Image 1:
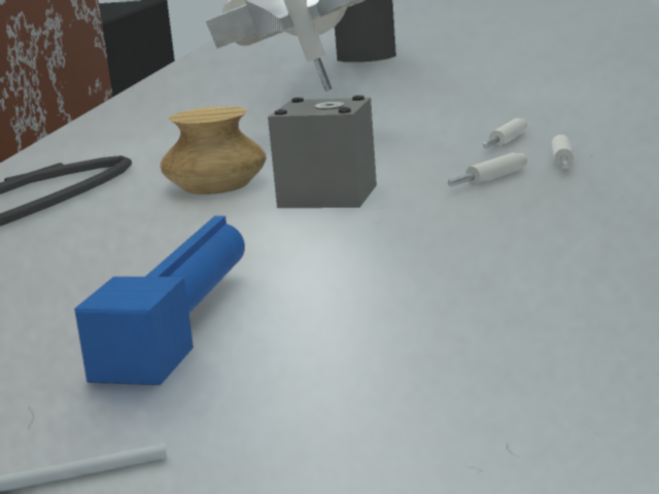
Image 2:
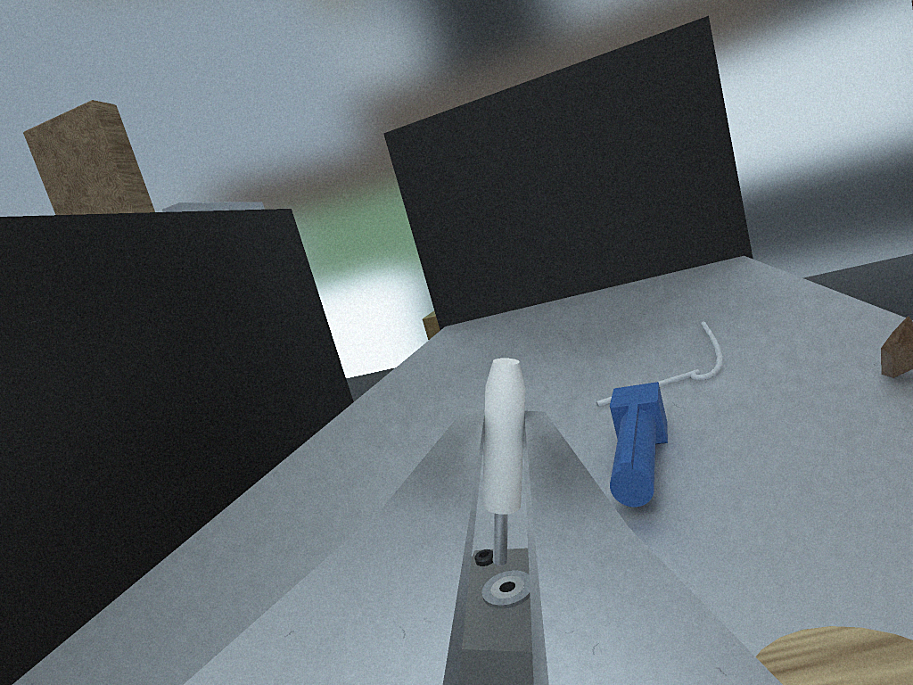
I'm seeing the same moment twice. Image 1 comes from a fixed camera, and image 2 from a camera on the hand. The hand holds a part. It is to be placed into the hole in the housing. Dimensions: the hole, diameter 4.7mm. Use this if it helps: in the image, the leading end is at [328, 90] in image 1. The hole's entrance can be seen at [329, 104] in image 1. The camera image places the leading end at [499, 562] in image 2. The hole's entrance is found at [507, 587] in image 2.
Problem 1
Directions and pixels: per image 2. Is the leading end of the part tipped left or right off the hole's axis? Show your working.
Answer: Leading end at [499, 562]
50 mm back along its center line: [505, 392]
If it were straight, that would be at [451, 396]
The difference has a component of 51.9 px right
At about 3.8 px/mm, that's 51.9 / 3.8 = 13.7 mm
Its rear end leans asin(13.7 / 50) = 16° that way, so its leading end points left
Answer: Left
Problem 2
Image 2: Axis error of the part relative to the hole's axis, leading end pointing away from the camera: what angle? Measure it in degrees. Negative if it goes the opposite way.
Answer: +4
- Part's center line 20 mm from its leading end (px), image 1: [314, 53]
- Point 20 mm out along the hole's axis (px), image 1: [326, 66]
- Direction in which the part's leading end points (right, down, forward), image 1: [0.36, 0.89, 0.28]
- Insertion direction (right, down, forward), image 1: [0.08, 0.95, 0.32]
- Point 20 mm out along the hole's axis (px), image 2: [489, 523]
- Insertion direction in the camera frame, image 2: [0.27, 0.95, 0.17]
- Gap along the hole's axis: 7.5 mm
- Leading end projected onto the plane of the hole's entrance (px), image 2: [506, 586]
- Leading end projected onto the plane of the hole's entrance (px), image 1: [330, 104]
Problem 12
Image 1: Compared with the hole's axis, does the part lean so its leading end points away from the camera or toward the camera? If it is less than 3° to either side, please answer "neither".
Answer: neither
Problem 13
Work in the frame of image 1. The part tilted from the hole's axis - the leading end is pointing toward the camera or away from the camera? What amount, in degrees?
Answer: 1° toward
